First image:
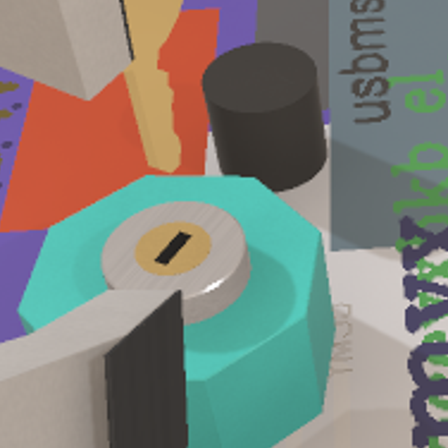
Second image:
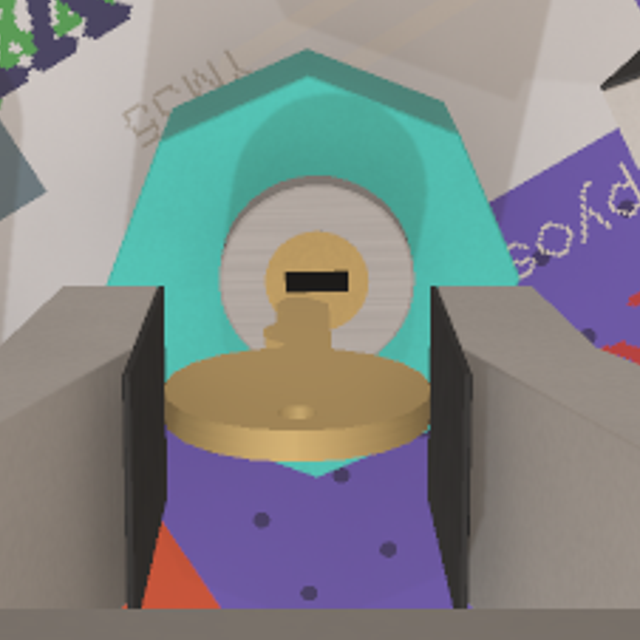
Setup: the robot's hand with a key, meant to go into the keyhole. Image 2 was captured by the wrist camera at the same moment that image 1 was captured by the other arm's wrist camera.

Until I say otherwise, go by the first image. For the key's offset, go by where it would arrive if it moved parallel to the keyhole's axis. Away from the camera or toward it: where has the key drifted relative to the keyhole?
Away from it
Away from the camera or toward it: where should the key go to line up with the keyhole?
Toward it
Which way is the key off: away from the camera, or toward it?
away
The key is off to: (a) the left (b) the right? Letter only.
b
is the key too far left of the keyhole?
no
